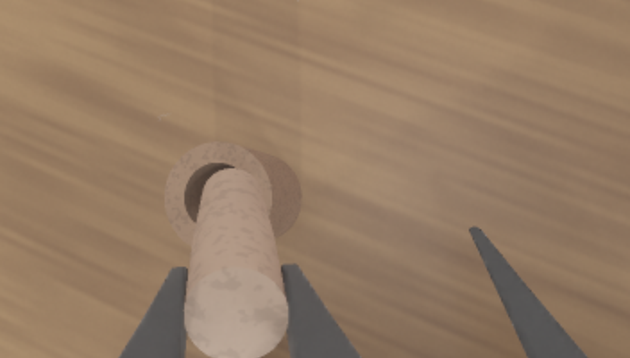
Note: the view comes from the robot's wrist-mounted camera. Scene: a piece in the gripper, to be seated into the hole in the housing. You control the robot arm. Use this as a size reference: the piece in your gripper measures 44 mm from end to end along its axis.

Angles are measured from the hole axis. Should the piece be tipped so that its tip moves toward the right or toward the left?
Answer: Its tip should move toward the right.
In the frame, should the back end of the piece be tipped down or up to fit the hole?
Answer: up
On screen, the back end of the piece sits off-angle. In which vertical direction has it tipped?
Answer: Down
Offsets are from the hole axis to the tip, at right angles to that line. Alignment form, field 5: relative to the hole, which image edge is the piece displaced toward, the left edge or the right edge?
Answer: Right edge
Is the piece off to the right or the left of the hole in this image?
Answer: The right
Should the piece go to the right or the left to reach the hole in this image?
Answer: The left
